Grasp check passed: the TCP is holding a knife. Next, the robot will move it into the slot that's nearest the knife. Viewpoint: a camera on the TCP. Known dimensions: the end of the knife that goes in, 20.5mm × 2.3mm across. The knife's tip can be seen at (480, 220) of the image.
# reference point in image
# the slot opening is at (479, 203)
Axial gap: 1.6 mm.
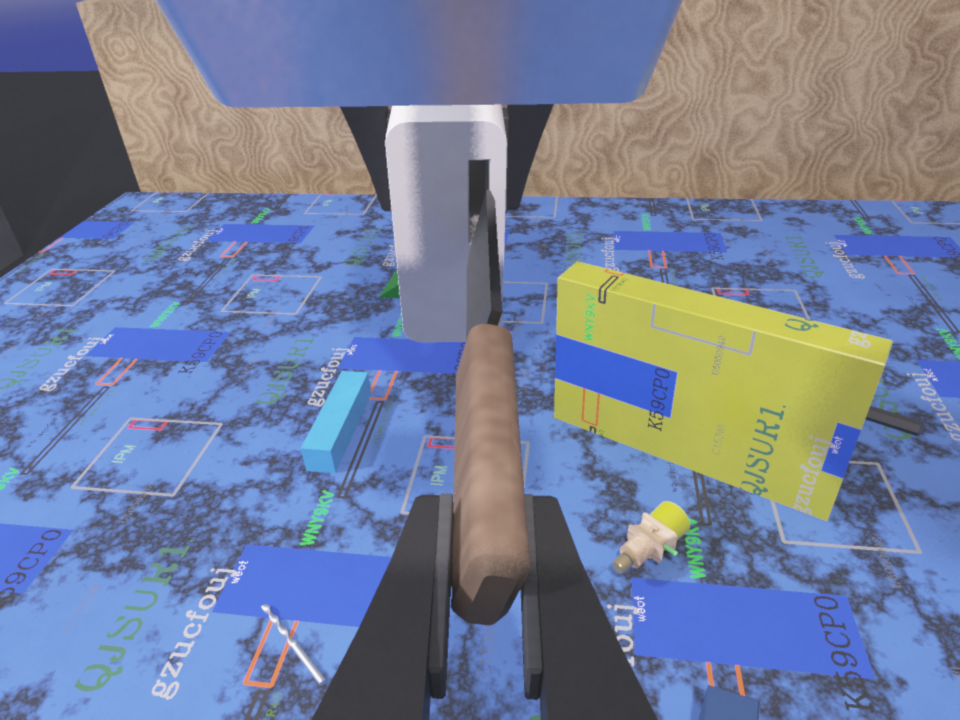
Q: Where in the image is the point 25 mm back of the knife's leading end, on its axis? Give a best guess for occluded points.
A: (481, 271)
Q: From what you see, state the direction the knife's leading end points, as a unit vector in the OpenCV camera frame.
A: [-0.01, -0.64, 0.77]
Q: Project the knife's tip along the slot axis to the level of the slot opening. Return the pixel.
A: (479, 217)
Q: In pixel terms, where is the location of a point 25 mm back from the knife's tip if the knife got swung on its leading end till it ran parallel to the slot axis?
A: (482, 271)
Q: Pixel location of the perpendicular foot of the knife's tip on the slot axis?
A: (479, 206)
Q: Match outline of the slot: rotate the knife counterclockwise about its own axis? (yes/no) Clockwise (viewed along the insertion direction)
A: Yes
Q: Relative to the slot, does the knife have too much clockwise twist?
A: Yes.
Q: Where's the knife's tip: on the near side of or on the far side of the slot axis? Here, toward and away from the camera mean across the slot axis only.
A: Far side
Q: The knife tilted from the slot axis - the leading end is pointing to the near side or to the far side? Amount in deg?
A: 0 degrees
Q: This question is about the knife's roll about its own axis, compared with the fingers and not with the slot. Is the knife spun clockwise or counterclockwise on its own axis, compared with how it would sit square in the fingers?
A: Clockwise
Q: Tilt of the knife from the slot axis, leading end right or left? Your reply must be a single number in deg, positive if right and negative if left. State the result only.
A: +1
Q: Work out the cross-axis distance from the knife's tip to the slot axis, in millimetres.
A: 4
